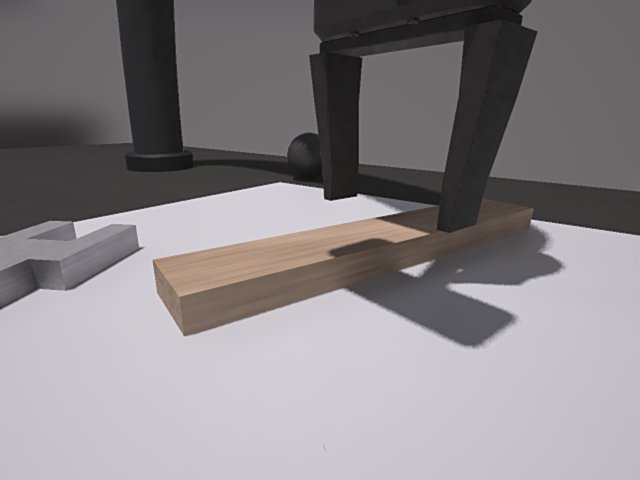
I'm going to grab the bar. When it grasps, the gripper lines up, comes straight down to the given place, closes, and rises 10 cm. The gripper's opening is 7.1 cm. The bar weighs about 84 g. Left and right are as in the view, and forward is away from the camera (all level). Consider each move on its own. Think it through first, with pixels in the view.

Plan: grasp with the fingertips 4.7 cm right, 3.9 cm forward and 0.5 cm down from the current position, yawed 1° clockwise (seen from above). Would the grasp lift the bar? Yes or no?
Open fingertips: (407, 195) and (508, 216)
Their height above the table: 2.0 cm
Way in: clear.
Between the pads: nothing. They close 0.5 cm short of it.
Answer: No

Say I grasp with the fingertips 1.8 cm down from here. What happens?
Open fingertips: (343, 227) and (445, 261)
Their height above the table: 0.7 cm
Way in: clear.
The fingers overlap it by 0.8 cm from their tips.
Width at the pads: 4.0 cm
Once gripped, the pads press on it head-on.
Weight: about 84 g
Center of mass: (387, 241), 0.1 cm horizontally from the middle of where it's gripped
The pads can hold that.
Answer: It's held firmly, and lifts cleanly.

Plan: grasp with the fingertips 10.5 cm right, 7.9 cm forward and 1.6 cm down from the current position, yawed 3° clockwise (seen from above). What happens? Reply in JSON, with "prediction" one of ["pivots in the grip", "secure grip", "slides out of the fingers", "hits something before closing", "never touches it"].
Open fingertips: (468, 199) and (562, 218)
Their height above the table: 0.9 cm
Way in: clear.
Between the pads: nothing. They close 0.4 cm to the side of it.
Answer: {"prediction": "never touches it"}

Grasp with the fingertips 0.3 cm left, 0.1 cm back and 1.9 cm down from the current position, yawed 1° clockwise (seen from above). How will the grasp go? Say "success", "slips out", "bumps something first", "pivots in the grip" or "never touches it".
Open fingertips: (339, 229) and (439, 265)
Their height above the table: 0.6 cm
Way in: clear.
The fingers overlap it by 0.9 cm from their tips.
Width at the pads: 4.0 cm
Once gripped, the pads press on it head-on.
Weight: about 84 g
Center of mass: (387, 241), 0.4 cm horizontally from the middle of where it's gripped
The pads can hold that.
Answer: success

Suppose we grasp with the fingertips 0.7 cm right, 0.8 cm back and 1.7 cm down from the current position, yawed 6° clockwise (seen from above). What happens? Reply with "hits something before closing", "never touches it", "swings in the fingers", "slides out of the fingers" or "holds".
Open fingertips: (360, 228) and (460, 268)
Their height above the table: 0.8 cm
Way in: clear.
The fingers overlap it by 0.7 cm from their tips.
Width at the pads: 3.9 cm
Once gripped, the pads press on it head-on.
Weight: about 84 g
Center of mass: (387, 241), 0.1 cm horizontally from the middle of where it's gripped
The pads can hold that.
Answer: holds

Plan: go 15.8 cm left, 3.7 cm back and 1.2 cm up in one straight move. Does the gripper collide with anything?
Path of the gripper's tip: (390, 210) to (32, 198)
Height above the table: 2.5 cm to 3.8 cm
Nothing is in the way.
Answer: No

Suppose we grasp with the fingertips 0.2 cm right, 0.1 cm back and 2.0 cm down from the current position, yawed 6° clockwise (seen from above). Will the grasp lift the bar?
Open fingertips: (351, 229) and (444, 267)
Their height above the table: 0.6 cm
Way in: clear.
The fingers overlap it by 0.9 cm from their tips.
Width at the pads: 3.9 cm
Once gripped, the pads press on it head-on.
Weight: about 84 g
Center of mass: (387, 241), 0.1 cm horizontally from the middle of where it's gripped
The pads can hold that.
Answer: Yes

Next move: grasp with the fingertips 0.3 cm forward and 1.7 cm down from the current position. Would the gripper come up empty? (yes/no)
Open fingertips: (343, 224) and (443, 257)
Their height above the table: 0.8 cm
Way in: clear.
The fingers overlap it by 0.7 cm from their tips.
Width at the pads: 4.0 cm
Once gripped, the pads press on it head-on.
Weight: about 84 g
Center of mass: (387, 241), 0.1 cm horizontally from the middle of where it's gripped
The pads can hold that.
Answer: no
